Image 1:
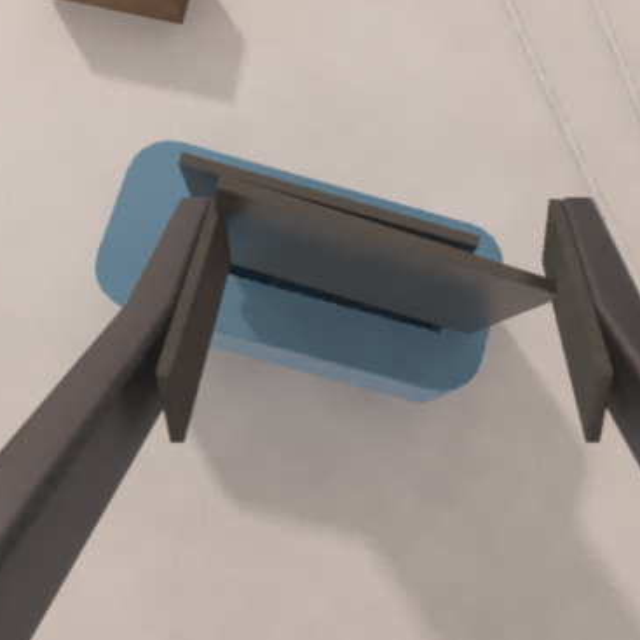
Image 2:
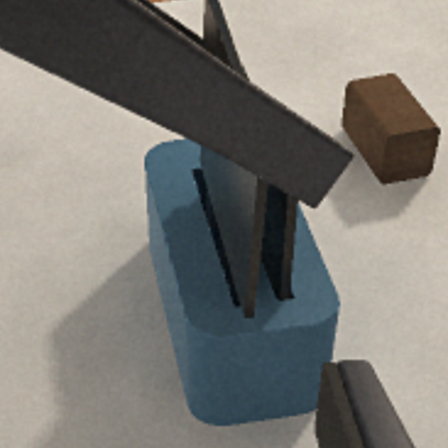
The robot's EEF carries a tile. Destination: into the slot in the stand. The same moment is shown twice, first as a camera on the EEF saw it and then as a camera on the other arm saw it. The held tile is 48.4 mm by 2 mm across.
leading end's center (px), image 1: [343, 291]
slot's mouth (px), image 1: [311, 286]
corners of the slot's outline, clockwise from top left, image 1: [181, 240], [445, 314], [441, 332], [175, 258]
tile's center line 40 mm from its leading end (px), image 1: [392, 242]
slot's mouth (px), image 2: [219, 231]
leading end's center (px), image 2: [225, 235]
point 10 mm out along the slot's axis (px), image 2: [219, 194]
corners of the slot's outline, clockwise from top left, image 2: [191, 169], [205, 167], [251, 304], [235, 306]
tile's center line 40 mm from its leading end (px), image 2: [234, 76]
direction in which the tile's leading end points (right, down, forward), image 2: [0.03, 0.56, 0.83]
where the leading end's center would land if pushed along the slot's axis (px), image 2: [225, 247]
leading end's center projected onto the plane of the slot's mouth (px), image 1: [342, 294]

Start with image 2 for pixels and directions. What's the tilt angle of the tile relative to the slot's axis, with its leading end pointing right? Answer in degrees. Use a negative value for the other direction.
-1.6

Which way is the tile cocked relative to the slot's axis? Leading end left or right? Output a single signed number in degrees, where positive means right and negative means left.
-1.6

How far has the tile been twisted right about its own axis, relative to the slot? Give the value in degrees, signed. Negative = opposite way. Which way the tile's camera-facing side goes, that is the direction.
0.1

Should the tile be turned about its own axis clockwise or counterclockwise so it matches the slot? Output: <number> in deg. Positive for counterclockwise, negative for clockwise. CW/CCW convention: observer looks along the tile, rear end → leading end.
-0.1

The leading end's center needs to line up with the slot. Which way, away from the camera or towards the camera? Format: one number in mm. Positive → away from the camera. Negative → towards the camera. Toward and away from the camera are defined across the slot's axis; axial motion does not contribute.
5.7

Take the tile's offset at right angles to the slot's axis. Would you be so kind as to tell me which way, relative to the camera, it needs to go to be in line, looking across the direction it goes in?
Away from the camera

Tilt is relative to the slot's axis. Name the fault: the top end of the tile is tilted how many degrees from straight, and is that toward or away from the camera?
6.3 degrees toward the camera

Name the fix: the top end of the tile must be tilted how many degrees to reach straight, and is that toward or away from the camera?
6.3 degrees away from the camera

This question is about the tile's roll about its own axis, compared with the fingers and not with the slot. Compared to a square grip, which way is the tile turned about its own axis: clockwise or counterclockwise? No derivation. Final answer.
clockwise

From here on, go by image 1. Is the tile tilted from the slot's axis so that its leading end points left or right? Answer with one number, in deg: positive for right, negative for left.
-6.3

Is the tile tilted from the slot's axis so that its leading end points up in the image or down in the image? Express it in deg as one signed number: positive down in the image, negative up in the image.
-1.4

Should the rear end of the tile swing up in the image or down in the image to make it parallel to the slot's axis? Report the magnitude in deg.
up, 1.4 deg
